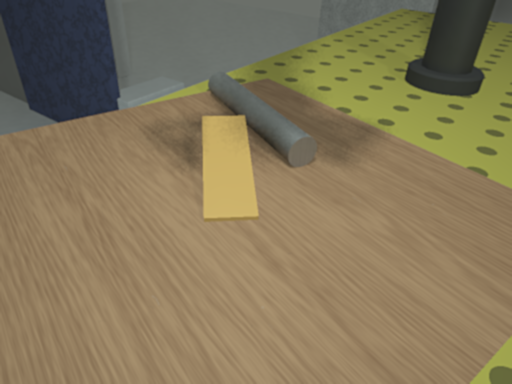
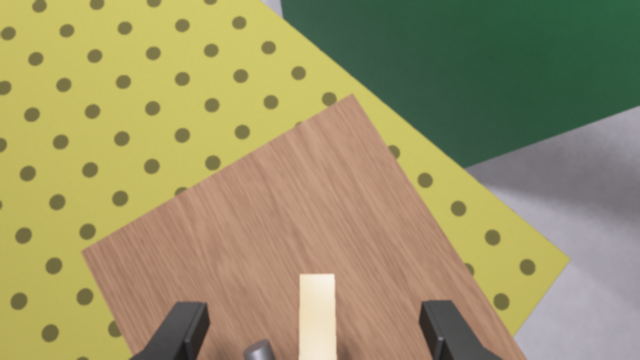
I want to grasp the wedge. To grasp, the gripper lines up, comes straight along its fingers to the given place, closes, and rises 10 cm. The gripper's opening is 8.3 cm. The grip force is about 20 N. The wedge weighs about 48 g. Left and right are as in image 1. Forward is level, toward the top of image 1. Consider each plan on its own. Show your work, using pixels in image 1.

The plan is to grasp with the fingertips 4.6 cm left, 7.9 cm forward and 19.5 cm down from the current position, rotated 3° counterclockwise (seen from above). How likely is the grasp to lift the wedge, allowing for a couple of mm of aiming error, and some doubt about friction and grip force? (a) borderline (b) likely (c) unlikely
Open fingertips: (124, 167) and (235, 162)
Their height above the table: 0.4 cm
Way in: a finger hits the wedge at (247, 131).
Answer: c

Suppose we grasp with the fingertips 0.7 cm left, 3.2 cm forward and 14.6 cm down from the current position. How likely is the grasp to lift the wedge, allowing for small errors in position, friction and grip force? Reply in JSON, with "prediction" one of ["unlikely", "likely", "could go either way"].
Open fingertips: (157, 137) and (297, 135)
Their height above the table: 5.3 cm
Way in: clear.
Between the pads: nothing. They close 6.1 cm to the side of it.
Answer: {"prediction": "unlikely"}
